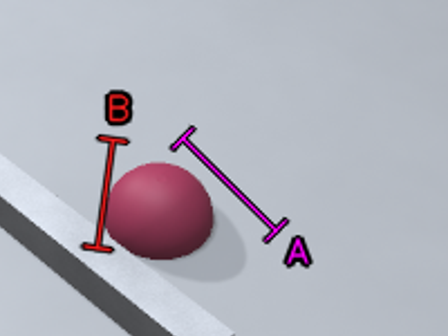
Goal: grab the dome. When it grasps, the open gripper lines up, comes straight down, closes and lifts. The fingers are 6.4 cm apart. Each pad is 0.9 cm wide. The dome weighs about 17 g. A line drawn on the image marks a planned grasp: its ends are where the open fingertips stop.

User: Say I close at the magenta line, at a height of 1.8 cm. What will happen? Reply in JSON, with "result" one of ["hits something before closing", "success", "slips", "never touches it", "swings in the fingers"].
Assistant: {"result": "never touches it"}
